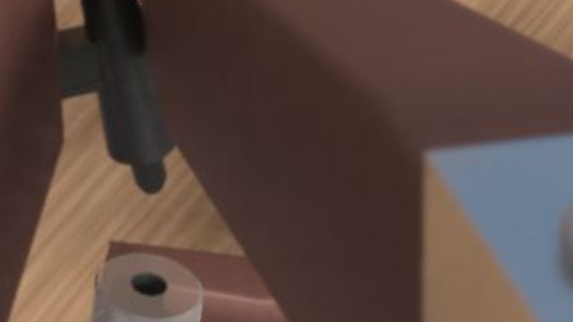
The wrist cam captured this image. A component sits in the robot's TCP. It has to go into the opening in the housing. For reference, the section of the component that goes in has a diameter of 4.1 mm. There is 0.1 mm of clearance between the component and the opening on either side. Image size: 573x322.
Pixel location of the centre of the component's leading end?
(152, 187)
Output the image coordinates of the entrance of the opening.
(149, 284)
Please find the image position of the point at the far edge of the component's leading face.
(153, 180)
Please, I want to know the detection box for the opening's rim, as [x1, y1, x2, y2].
[132, 273, 166, 295]
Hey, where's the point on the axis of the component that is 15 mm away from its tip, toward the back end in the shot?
(128, 84)
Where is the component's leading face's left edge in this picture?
(142, 188)
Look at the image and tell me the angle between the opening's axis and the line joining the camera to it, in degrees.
55
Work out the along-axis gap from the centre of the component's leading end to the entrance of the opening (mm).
13.8
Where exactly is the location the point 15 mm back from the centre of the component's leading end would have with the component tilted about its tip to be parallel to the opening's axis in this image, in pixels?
(167, 73)
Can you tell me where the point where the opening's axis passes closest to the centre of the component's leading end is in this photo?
(161, 185)
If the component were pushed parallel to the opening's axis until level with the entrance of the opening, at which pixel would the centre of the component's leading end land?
(140, 286)
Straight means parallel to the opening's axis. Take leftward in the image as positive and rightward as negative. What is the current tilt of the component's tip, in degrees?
-17°
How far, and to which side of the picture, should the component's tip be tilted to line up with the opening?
17° to the left
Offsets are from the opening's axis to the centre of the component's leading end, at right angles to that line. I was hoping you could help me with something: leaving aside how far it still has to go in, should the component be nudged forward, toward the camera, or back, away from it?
back
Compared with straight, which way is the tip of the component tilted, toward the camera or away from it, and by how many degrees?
Away from the camera, 11°
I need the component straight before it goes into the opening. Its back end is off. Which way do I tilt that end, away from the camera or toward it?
Away from the camera.
